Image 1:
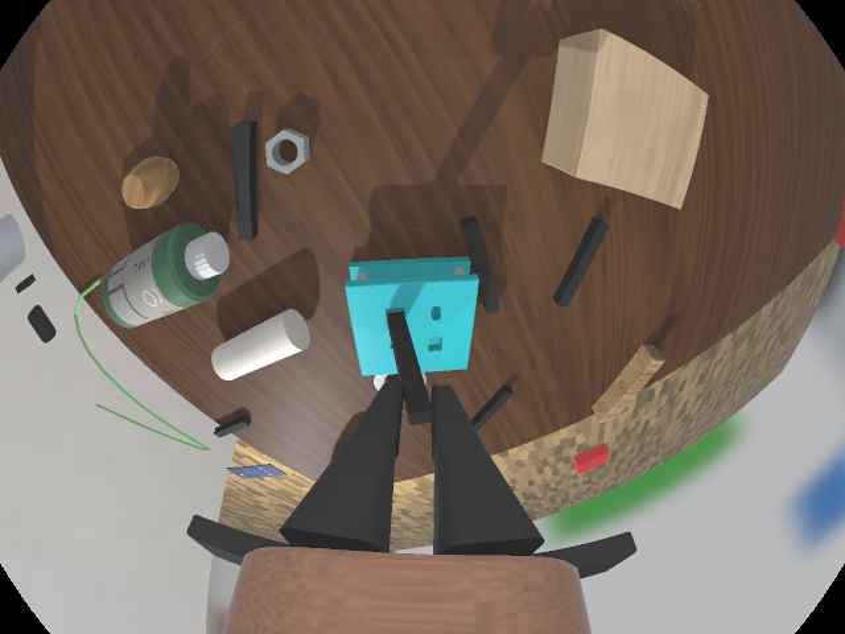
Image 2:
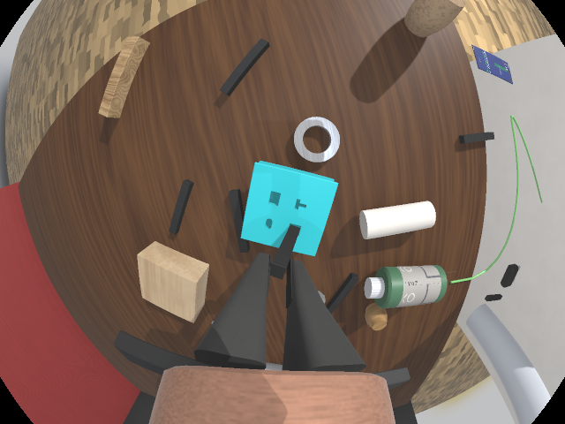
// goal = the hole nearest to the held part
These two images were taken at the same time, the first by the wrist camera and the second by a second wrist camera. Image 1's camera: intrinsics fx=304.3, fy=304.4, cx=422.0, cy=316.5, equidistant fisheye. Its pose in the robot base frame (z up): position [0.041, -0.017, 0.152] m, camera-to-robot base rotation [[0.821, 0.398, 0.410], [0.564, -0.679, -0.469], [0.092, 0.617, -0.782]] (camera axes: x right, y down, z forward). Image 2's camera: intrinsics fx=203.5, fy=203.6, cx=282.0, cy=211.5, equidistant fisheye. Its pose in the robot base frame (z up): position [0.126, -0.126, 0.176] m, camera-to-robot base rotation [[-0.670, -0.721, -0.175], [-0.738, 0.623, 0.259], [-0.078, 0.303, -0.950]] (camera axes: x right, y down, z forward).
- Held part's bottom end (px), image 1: (395, 318)
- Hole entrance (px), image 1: (395, 315)
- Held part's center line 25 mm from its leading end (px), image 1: (405, 358)
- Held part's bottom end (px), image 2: (294, 230)
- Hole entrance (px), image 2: (294, 230)
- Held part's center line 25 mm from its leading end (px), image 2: (287, 246)
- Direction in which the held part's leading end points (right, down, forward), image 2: [0.20, -0.27, 0.94]
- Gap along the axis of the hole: 0.0015 m
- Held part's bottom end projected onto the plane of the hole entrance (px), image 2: (294, 229)
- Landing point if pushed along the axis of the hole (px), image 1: (395, 316)
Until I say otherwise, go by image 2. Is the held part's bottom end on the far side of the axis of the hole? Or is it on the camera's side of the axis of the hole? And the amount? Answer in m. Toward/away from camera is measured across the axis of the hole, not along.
0.0002 m to the camera's side
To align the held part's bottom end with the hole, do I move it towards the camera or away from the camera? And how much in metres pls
0.0002 m away
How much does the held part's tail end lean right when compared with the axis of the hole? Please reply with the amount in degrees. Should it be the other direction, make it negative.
-7
